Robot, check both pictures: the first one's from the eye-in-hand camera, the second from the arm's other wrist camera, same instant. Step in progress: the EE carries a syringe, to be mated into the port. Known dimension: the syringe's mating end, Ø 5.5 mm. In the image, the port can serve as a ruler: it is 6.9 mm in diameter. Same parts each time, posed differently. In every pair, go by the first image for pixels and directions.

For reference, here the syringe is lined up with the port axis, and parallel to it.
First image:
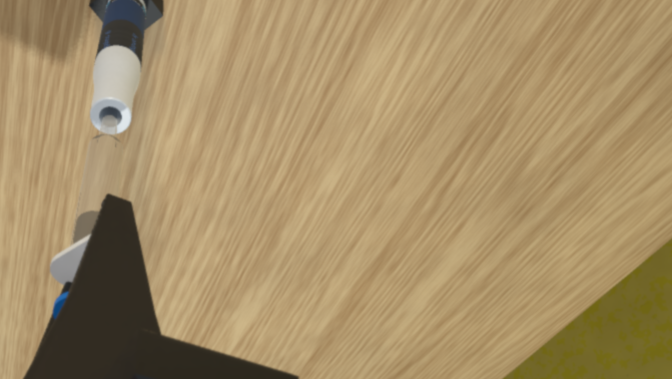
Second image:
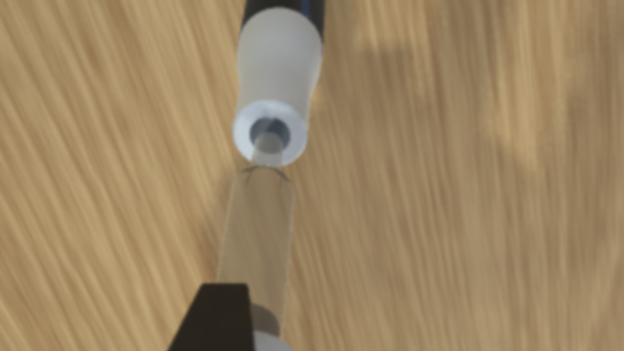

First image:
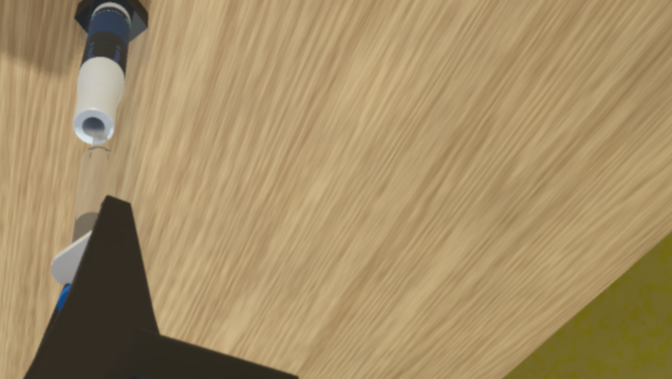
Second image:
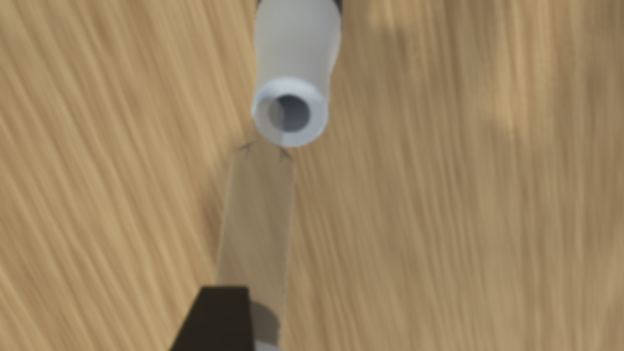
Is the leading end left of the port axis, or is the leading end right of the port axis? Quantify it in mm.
Right, 2.6 mm
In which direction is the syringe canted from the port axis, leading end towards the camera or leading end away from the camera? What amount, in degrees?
Away, 5°
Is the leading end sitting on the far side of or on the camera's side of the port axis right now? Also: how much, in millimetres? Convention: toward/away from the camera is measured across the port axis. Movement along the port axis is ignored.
Far side, 2.2 mm
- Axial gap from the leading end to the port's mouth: 1.6 mm

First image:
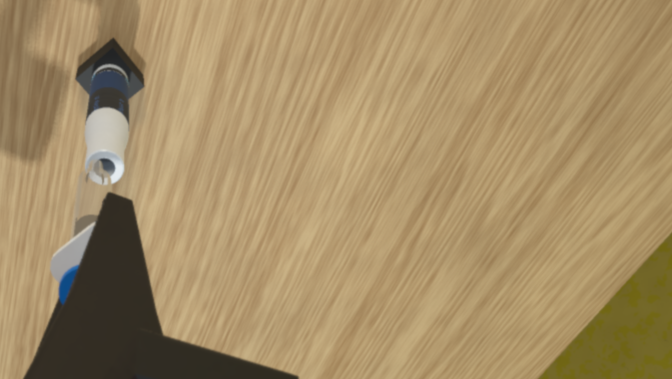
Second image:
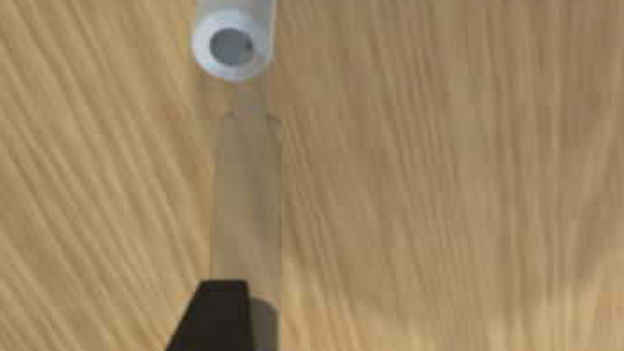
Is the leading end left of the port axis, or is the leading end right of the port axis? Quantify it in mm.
Left, 2.8 mm
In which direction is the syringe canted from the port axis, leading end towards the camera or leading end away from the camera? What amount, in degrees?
Away, 7°
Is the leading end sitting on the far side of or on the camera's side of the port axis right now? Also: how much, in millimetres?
Camera's side, 1.6 mm
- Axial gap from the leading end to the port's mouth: 2.4 mm

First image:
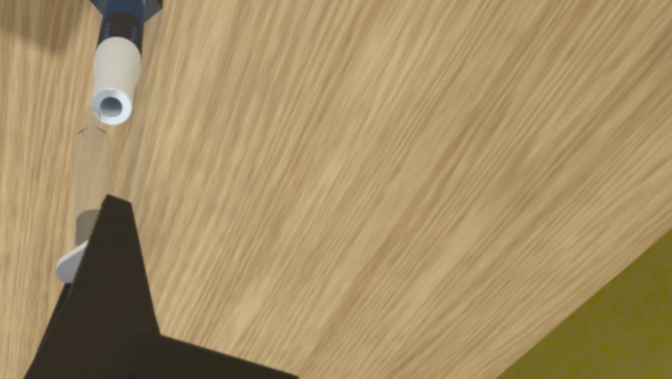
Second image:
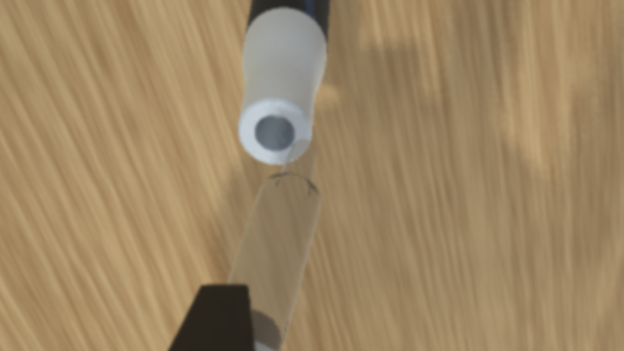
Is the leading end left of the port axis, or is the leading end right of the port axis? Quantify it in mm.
Left, 5.3 mm
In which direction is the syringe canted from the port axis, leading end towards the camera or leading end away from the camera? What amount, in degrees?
Towards, 2°
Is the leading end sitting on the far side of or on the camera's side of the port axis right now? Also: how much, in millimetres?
Camera's side, 0.8 mm
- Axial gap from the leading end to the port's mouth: 6.2 mm

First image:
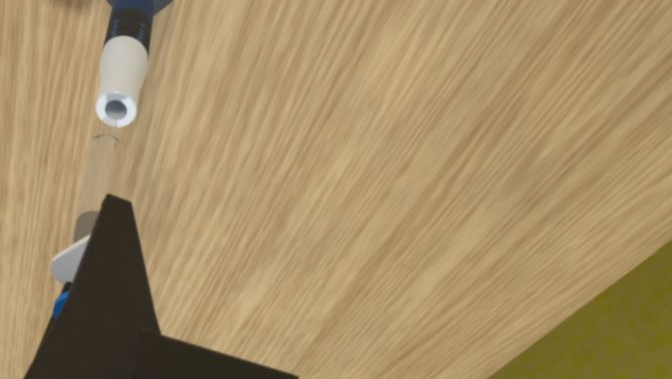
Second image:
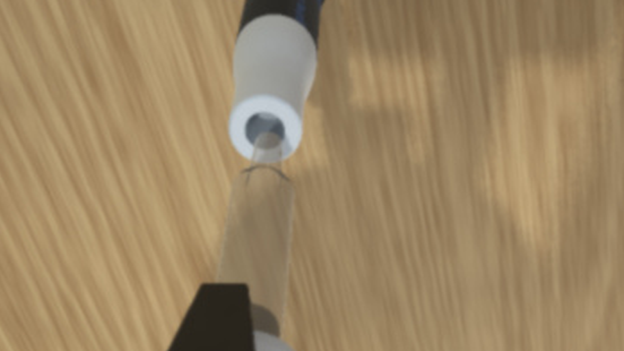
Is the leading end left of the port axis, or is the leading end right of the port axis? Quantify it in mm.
Left, 1.2 mm
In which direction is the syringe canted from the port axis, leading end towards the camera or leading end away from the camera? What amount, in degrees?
Away, 3°
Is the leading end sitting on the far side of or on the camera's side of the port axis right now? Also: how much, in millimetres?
Far side, 0.4 mm
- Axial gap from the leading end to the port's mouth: 5.8 mm
